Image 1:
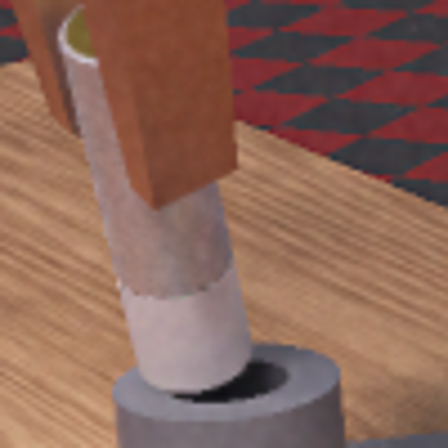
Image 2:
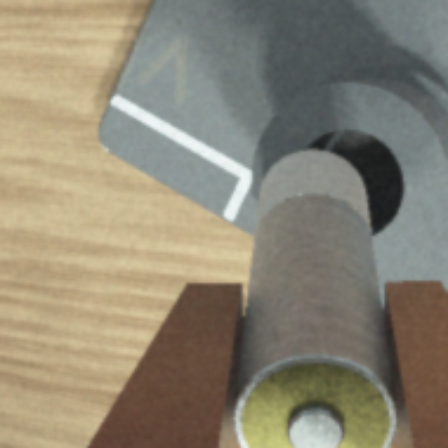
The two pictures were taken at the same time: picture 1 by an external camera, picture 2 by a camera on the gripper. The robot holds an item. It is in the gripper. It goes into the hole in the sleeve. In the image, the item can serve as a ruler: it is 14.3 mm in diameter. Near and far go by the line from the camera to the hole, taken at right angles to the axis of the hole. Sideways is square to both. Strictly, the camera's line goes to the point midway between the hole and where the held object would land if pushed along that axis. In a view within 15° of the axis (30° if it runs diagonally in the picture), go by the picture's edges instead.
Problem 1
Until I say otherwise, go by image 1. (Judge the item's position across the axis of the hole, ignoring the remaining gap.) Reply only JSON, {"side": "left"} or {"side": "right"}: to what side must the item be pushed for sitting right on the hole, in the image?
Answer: {"side": "right"}
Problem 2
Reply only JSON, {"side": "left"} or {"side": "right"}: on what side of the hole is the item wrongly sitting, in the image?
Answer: {"side": "left"}
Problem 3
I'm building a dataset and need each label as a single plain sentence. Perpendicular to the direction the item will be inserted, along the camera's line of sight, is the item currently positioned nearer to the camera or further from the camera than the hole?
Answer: It is positioned further from the camera.
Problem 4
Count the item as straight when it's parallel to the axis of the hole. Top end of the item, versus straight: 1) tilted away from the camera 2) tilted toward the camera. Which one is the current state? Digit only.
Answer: 2
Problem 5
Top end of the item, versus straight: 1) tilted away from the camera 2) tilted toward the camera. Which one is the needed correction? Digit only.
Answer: 1
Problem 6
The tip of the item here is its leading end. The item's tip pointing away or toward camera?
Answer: away
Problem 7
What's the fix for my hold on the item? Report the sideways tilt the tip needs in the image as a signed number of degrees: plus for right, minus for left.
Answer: -6°
